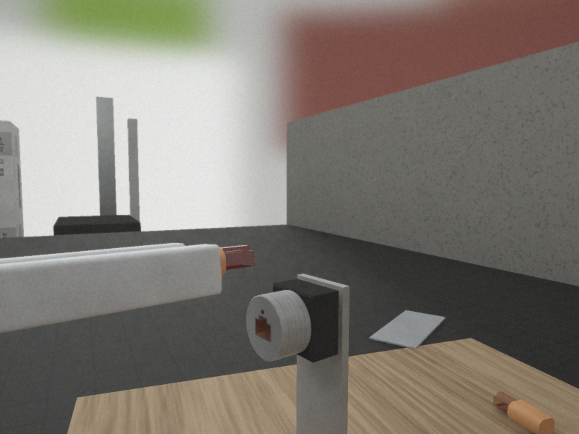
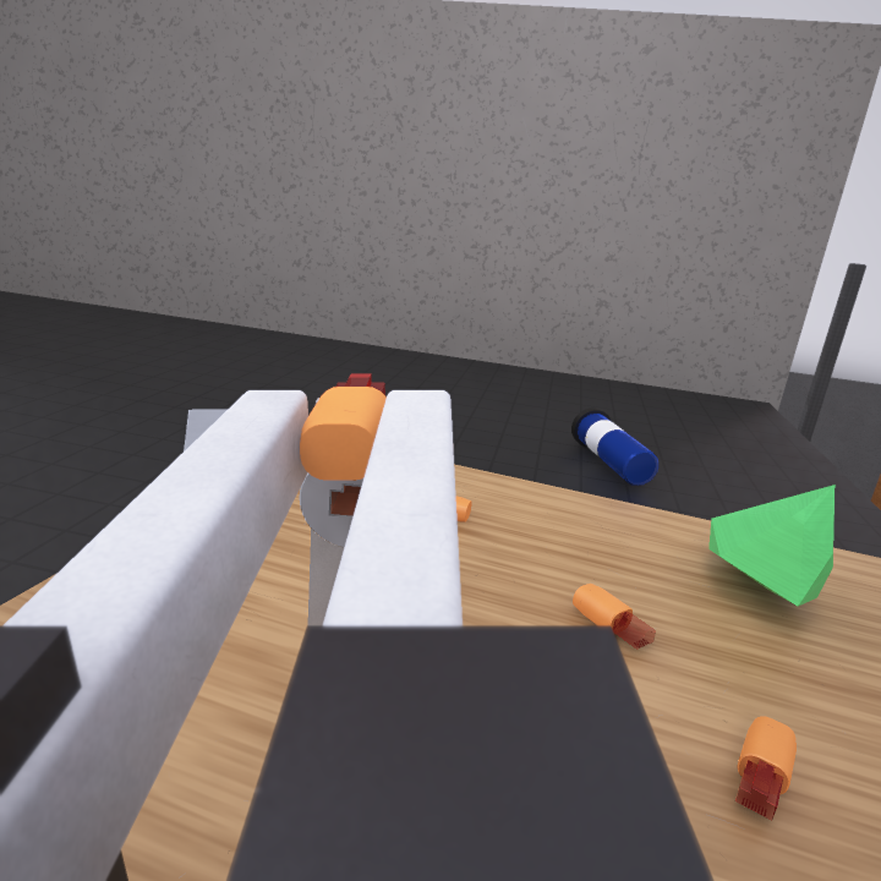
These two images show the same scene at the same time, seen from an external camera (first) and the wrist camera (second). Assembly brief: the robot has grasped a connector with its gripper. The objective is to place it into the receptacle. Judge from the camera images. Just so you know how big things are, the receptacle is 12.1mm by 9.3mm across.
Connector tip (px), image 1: [247, 257]
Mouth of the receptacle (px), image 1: [262, 329]
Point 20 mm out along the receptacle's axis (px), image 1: [225, 339]
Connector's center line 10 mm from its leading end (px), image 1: [227, 260]
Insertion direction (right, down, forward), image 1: [0.79, -0.05, 0.62]
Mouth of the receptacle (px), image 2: [352, 504]
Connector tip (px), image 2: [362, 395]
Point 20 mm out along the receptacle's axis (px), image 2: [342, 539]
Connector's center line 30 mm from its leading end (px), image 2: [345, 435]
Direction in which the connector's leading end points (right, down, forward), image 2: [0.00, -0.35, 0.94]
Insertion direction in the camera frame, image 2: [0.00, -0.35, 0.94]
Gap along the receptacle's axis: 9.3 mm
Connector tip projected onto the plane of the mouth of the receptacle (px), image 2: [366, 385]
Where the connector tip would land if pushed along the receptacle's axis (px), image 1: [264, 255]

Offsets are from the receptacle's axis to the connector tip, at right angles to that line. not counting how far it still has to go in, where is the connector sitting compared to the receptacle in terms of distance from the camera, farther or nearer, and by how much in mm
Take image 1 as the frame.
nearer, 12.4 mm

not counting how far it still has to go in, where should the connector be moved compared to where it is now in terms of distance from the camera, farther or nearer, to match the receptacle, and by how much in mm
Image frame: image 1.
farther, 12.4 mm

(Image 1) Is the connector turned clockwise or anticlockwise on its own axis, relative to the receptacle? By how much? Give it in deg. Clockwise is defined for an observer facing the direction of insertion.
Anticlockwise, 5.8 degrees
